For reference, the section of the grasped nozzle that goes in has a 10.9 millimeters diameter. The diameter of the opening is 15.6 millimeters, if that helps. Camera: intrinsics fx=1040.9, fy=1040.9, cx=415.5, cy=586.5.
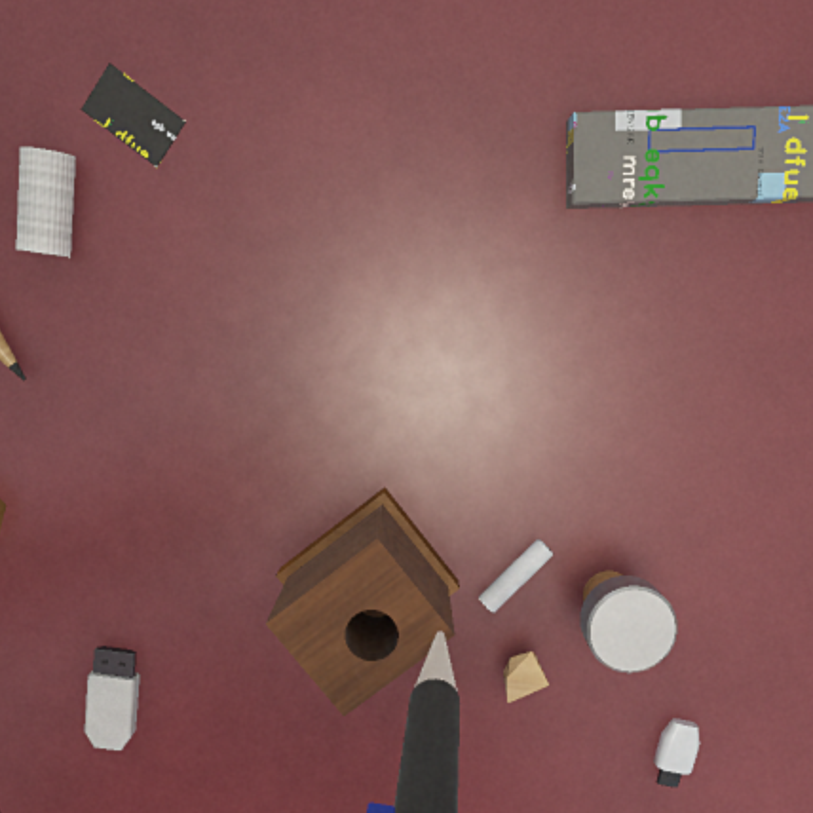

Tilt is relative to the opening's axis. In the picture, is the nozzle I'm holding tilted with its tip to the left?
No
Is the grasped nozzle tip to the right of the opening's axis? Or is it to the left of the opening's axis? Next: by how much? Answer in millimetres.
19.2 mm right
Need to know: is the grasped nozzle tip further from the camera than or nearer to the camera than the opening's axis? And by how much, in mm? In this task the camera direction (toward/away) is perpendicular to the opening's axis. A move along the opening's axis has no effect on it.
6.2 mm nearer
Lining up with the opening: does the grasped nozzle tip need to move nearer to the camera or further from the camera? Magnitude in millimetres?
6.2 mm further
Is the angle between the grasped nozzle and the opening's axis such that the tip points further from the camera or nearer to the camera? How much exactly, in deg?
2 deg nearer
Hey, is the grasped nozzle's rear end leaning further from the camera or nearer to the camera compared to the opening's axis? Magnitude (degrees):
2 deg further
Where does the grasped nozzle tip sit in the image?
(440,635)
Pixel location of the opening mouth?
(371,635)
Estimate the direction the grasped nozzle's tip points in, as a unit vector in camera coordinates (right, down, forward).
[0.05, -0.28, 0.96]
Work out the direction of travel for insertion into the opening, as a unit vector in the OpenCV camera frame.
[0.00, -0.25, 0.97]
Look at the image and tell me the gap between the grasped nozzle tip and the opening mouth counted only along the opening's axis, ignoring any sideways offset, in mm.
18.2
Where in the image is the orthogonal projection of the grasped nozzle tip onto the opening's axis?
(369,655)
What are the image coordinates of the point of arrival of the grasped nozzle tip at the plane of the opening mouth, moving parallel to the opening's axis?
(438,616)
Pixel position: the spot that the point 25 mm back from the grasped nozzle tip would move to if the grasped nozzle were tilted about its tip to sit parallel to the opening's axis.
(443,665)
